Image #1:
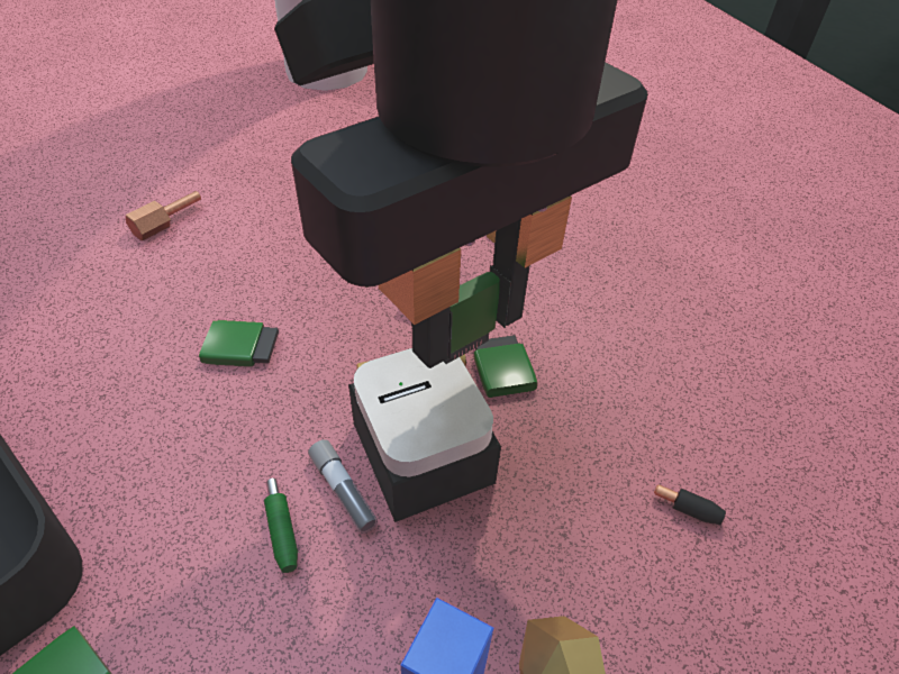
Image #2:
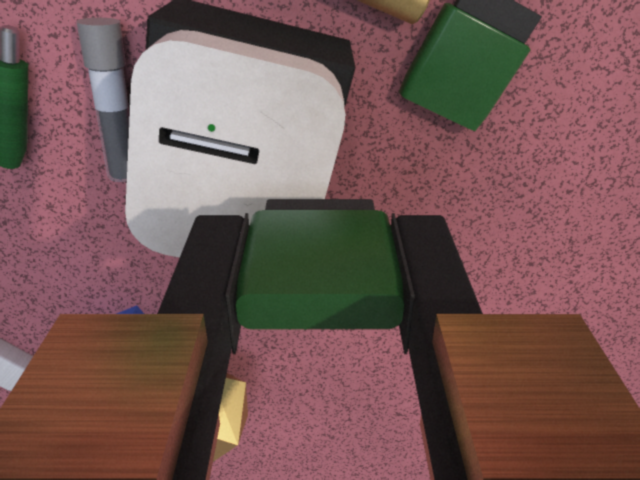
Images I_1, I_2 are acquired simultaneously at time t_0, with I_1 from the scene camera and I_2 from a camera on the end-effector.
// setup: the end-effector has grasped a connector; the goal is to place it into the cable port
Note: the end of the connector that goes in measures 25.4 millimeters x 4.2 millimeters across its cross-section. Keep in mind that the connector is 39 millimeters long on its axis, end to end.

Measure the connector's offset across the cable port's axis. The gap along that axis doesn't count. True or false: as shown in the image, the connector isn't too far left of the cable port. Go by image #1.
True
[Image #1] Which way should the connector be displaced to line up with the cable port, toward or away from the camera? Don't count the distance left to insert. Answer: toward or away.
toward
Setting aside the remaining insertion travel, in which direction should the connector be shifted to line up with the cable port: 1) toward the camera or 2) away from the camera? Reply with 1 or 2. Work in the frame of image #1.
1
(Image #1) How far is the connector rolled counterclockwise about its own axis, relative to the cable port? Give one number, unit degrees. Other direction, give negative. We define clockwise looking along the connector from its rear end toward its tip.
13.4
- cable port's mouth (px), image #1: (404, 392)
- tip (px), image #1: (465, 350)
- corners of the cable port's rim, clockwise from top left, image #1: (377, 396), (428, 380), (432, 387), (380, 404)
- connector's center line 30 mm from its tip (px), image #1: (468, 303)
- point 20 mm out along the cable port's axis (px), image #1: (403, 364)
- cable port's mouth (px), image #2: (209, 146)
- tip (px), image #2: (320, 206)
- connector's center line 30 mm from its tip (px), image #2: (320, 282)
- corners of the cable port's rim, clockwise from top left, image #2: (159, 126), (260, 148), (257, 164), (158, 143)
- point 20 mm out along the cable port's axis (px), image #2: (193, 179)
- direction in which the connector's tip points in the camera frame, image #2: [0.00, -0.54, 0.84]
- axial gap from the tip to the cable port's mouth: 18.0 mm
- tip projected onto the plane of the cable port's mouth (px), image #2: (320, 174)
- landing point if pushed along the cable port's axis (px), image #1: (463, 374)
